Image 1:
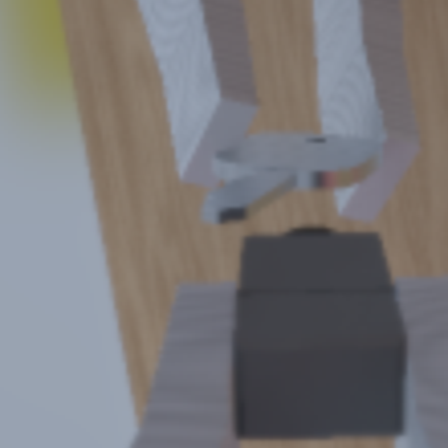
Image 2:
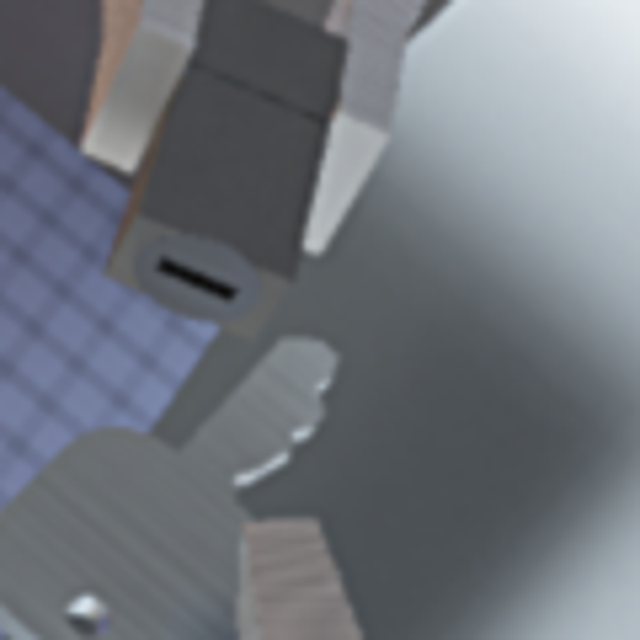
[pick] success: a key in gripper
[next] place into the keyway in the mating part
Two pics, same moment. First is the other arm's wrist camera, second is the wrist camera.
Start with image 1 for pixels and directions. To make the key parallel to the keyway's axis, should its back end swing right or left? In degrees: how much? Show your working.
Tip at (210, 215)
30 mm back along its center line: (285, 167)
If it were straight, that would be at (219, 169)
The difference has a component of 66.2 px right
At about 5.96 px/mm, that's 66.2 / 5.96 = 11.1 mm
Its back end leans asin(11.1 / 30) = 22° that way, so its tip points left
Answer: 22 deg left

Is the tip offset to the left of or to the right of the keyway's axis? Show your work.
Tip at (210, 215), keyway at (311, 275)
Gap along the axis ≈ 8.1 mm
Pushed straight in, it lands at (207, 230)
Its miss has a component of 107.0 px left
Scale that way ≈ 7.12 px/mm
Offset = 107.0 / 7.12 = 15.0 mm
Answer: Left

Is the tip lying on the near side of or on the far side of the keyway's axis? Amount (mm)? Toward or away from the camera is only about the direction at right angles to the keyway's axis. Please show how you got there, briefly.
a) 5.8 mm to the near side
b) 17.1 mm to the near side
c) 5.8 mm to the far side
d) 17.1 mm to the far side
Image 1: tip at (210, 215), keyway at (311, 275)
Image 2: tip at (324, 353), keyway at (196, 279)
Let g be the gap along the axis, d the offset away from image 1's camera, and s the offset to the right in image 1
s ≈ -15.0 mm
In image 1 it looks 9.9 mm out along the axis: 0.31 g - 0.94 d - 0.13 s = 9.9
In image 2 it looks 3.7 mm out along the axis: 0.78 g + 0.63 d - 0.07 s = 3.7
Solving: g = 8.1 mm, d = -5.8 mm
Answer: a

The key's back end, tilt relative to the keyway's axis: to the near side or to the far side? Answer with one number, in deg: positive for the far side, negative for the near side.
-3

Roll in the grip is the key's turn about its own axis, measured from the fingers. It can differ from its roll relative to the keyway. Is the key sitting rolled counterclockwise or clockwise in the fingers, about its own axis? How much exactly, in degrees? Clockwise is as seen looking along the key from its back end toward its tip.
21 deg clockwise

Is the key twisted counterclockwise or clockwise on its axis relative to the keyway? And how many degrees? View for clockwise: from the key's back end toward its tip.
2 deg counterclockwise
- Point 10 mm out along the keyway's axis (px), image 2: (176, 347)
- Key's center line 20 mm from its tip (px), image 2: (225, 467)
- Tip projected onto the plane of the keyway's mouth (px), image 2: (337, 296)

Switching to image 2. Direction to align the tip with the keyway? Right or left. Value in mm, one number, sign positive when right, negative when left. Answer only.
-15.8
